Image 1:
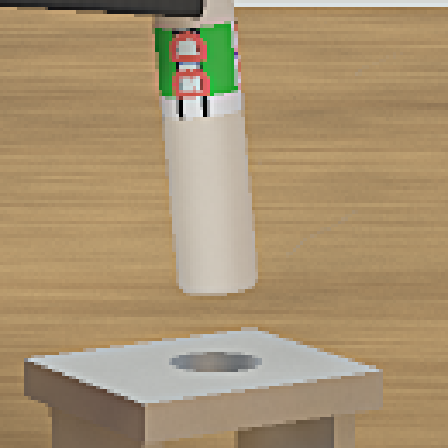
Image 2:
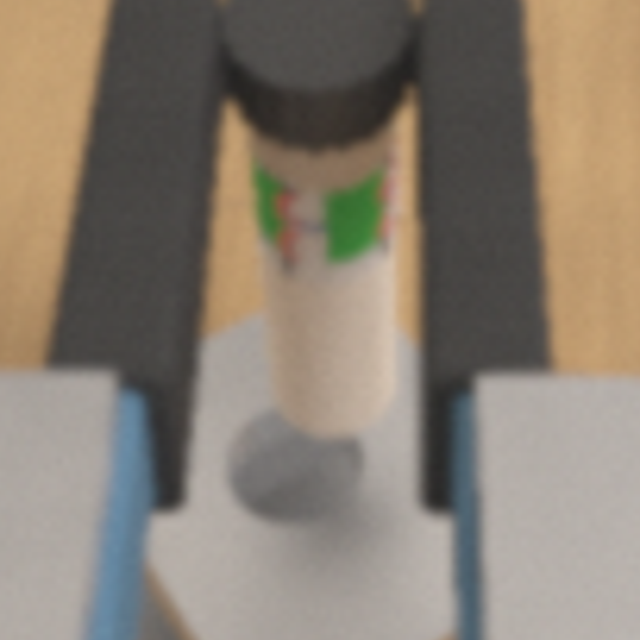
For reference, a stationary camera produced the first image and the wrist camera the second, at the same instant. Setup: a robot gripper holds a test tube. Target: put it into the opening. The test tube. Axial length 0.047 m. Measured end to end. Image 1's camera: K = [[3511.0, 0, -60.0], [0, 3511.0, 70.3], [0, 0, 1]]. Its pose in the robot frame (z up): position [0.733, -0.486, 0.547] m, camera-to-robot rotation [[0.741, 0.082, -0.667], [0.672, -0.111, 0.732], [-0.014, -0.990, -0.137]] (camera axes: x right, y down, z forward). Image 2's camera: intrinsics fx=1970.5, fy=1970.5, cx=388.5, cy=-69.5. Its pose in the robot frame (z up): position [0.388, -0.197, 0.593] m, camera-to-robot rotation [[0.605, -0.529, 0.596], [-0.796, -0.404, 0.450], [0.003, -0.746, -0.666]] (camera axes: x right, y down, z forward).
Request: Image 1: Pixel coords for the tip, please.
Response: [218, 287]
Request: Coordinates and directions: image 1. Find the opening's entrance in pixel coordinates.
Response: [215, 362]
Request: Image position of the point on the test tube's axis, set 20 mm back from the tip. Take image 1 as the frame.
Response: [204, 133]
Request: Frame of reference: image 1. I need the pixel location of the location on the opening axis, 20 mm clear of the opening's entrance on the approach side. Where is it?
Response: [215, 209]
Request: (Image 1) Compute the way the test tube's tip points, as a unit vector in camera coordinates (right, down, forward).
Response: [0.10, 0.99, 0.12]
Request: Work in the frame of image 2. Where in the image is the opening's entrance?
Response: [294, 463]
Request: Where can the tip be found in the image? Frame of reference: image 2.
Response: [333, 386]
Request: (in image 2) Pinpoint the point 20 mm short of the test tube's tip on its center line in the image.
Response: [327, 248]
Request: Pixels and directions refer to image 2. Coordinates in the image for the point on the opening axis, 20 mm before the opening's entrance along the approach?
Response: [287, 319]
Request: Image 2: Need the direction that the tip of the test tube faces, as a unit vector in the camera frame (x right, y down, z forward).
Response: [0.00, 0.69, 0.73]
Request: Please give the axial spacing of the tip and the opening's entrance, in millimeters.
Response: 10.5
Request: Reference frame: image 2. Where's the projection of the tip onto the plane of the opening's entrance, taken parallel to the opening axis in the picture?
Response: [335, 458]
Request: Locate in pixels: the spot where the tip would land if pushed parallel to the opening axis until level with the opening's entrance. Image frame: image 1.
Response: [218, 368]
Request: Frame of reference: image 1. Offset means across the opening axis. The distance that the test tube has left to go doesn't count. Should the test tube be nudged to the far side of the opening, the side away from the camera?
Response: Yes
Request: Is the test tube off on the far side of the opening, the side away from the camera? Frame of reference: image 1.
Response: No
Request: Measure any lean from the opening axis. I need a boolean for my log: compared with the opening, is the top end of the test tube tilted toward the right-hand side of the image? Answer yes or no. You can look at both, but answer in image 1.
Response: no
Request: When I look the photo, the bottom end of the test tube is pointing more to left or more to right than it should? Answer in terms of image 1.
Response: right
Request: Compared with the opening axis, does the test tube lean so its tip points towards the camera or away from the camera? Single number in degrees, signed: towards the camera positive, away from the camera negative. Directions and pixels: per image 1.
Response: 0
